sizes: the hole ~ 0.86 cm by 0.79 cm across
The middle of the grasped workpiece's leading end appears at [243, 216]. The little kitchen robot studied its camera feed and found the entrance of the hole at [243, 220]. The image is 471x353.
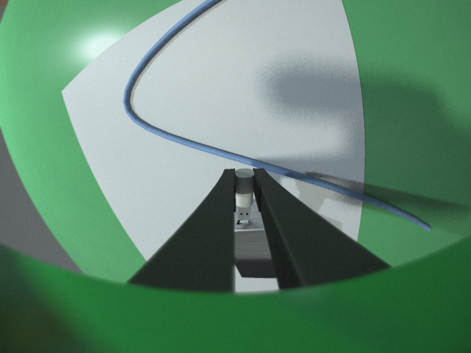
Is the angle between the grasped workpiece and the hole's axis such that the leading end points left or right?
left

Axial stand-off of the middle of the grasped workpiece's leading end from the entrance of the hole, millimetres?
3.6 mm

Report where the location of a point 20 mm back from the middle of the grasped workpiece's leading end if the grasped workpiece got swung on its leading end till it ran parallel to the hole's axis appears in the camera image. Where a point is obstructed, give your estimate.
[234, 191]

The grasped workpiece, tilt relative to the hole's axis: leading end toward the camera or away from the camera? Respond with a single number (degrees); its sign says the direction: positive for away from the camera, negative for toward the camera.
+11.2

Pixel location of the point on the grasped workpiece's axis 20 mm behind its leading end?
[244, 192]

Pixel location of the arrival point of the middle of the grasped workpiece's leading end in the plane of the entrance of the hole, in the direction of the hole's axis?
[245, 220]

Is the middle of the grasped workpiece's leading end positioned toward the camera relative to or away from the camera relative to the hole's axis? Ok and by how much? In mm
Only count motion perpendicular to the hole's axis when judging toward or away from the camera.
1.0 mm toward

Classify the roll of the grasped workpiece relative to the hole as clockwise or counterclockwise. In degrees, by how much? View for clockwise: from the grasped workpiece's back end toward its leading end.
Hard to tell from this view: somewhere between 0.0 degrees and 34.0 degrees counterclockwise. A closer look or another angle would help.

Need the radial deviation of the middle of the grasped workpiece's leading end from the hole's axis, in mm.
1.4

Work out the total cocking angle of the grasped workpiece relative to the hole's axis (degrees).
19.1
